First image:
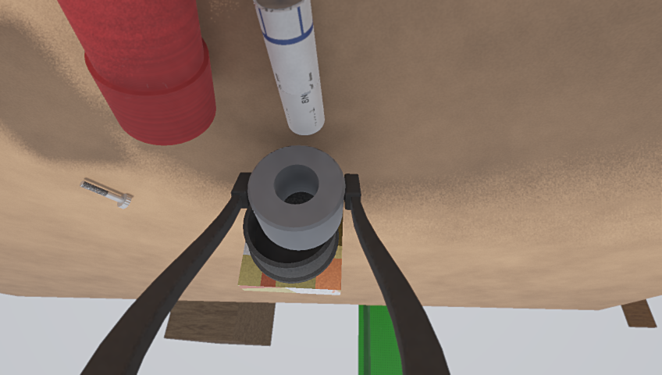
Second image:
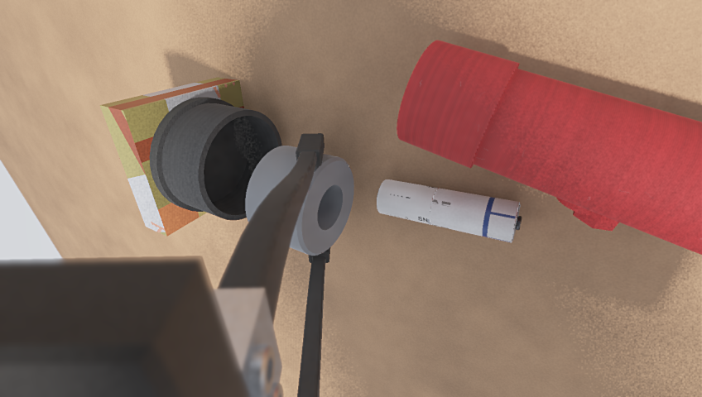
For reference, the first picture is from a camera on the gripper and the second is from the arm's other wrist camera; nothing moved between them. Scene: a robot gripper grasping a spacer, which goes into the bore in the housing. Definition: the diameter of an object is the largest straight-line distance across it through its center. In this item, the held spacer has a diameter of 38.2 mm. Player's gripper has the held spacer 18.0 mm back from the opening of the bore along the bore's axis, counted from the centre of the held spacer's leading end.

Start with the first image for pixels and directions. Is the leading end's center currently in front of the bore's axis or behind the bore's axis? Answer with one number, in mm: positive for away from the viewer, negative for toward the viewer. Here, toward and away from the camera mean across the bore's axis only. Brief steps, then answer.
The first image: leading end at (300, 209), bore at (289, 221)
The second image: leading end at (280, 191), bore at (246, 166)
Let g be the gap along the axis, d the offset away from the first image's camera, and s the offset to the right in the first image
s ≈ 6.3 mm
In the first image it looks 4.0 mm out along the axis: 0.38 g + 0.92 d - 0.05 s = 4.0
In the second image it looks 15.3 mm out along the axis: 0.73 g + 0.43 d + 0.54 s = 15.3
Solving: g = 17.9 mm, d = -2.7 mm
Final answer: -2.7

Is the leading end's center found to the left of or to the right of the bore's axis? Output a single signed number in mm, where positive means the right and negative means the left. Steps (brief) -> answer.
Leading end at (300, 209), bore at (289, 221)
Gap along the axis ≈ 18.0 mm
Pushed straight in, it lands at (303, 223)
Its miss has a component of 12.7 px to the right
Scale that way ≈ 2.0 px/mm
Offset = 12.7 / 2.0 = 6.4 mm
Final answer: 6.4
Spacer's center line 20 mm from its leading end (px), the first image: (297, 189)
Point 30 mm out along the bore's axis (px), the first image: (282, 195)
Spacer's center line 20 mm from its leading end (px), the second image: (321, 204)
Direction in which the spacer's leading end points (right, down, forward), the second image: [-0.87, -0.24, 0.44]
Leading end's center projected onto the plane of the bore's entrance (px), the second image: (247, 181)
